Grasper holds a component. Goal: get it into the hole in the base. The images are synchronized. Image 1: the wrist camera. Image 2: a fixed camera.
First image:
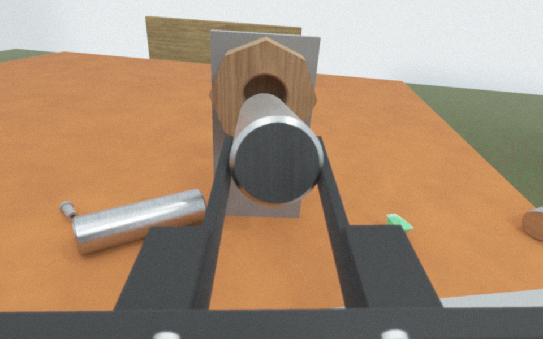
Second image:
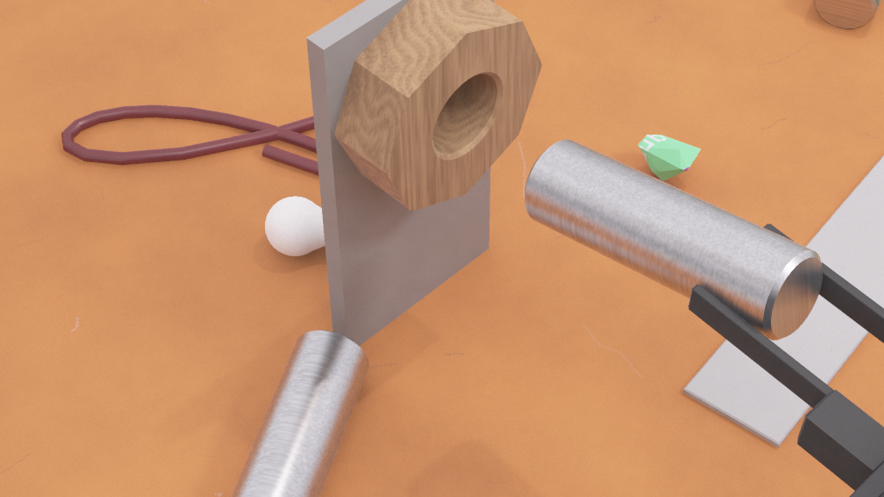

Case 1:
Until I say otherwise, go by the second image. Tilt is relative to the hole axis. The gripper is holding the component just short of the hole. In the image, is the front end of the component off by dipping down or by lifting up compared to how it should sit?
down
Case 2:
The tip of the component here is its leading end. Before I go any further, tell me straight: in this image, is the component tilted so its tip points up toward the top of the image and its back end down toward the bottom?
No
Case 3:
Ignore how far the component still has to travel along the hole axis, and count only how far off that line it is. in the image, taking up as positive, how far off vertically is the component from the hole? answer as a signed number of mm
-1.5 mm
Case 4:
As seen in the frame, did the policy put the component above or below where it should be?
Below
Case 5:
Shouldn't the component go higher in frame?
Yes
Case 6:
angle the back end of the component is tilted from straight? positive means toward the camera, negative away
+7°
